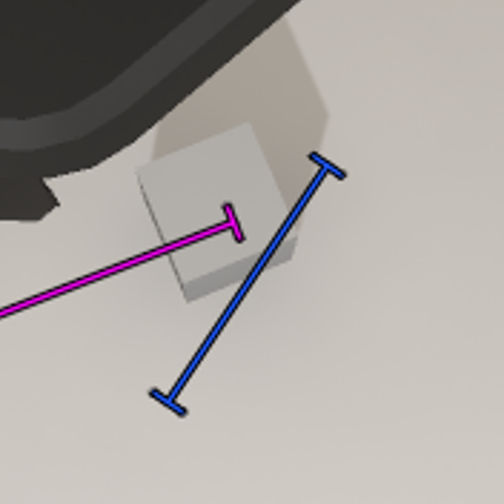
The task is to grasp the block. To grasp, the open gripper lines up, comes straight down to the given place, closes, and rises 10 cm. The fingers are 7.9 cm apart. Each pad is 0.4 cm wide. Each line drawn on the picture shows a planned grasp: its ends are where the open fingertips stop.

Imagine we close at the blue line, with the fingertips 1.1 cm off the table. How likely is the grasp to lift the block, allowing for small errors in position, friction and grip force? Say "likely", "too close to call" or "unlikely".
unlikely
